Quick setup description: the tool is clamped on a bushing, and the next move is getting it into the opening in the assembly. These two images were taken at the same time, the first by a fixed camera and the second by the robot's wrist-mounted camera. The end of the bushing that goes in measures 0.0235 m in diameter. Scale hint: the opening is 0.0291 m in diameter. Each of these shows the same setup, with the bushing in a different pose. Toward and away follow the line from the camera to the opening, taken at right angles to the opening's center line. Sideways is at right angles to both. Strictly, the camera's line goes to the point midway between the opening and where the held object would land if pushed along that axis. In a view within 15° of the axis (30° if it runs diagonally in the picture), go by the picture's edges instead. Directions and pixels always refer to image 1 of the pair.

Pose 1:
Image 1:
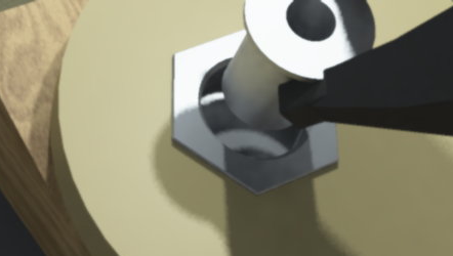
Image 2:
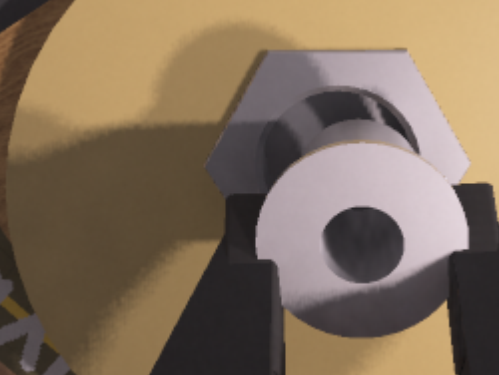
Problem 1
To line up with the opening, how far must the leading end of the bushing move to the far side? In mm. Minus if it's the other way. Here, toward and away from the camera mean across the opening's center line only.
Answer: -4.3
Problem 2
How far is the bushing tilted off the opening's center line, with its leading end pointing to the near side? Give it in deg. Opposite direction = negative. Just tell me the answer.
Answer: -2.4
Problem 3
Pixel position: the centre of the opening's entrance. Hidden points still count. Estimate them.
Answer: [255, 106]
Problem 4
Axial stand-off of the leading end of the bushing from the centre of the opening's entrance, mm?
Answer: 2.2 mm

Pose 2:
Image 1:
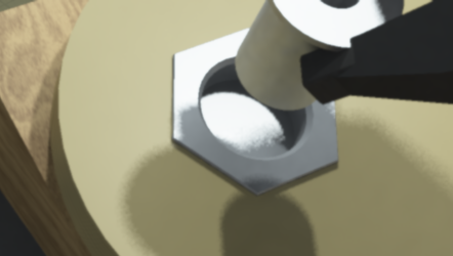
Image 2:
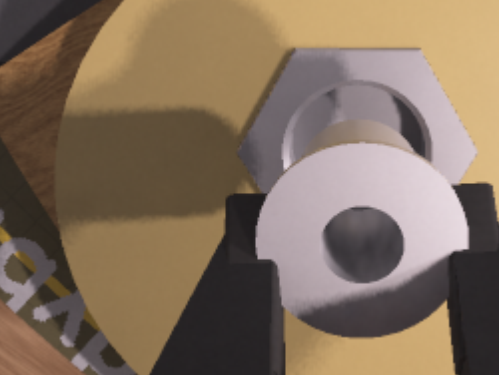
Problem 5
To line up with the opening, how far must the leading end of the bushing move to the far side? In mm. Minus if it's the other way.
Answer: 0.0
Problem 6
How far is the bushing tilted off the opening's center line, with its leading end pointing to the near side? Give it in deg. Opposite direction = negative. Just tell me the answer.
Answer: 0.0
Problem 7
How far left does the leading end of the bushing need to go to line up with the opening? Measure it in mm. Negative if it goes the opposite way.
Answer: 0.0
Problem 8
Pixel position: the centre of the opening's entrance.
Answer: [255, 106]
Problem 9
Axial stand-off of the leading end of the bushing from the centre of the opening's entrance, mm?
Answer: 18.1 mm

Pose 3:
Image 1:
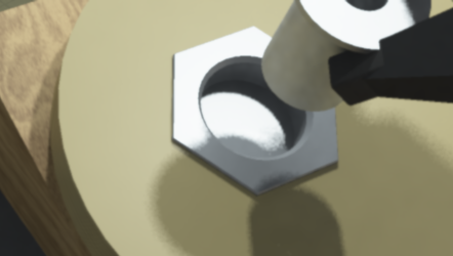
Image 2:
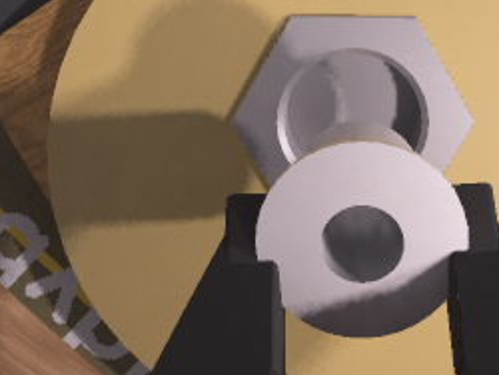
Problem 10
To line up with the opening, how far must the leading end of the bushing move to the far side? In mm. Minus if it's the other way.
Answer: -4.4
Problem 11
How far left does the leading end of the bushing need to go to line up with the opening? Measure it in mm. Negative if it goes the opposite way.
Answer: 5.6
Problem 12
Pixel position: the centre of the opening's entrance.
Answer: [255, 106]
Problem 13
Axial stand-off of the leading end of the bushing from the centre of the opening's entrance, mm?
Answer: 17.6 mm

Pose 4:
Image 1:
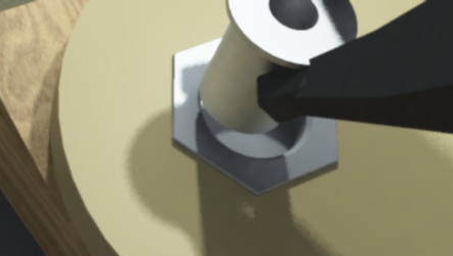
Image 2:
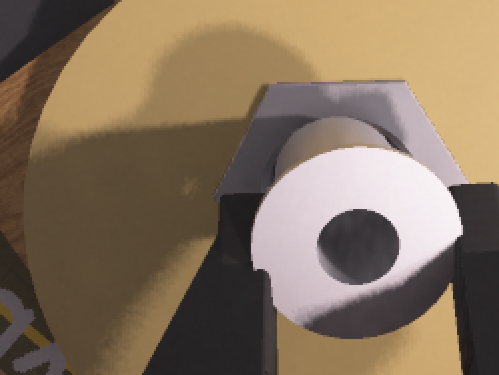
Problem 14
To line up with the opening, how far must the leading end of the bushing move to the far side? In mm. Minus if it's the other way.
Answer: 3.1
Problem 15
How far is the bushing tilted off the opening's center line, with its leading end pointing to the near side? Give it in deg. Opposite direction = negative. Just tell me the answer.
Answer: 6.3
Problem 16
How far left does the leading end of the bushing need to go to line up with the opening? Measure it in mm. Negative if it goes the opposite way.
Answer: -4.3
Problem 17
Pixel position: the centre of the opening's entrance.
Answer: [255, 106]
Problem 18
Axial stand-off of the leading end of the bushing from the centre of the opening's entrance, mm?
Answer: 4.6 mm
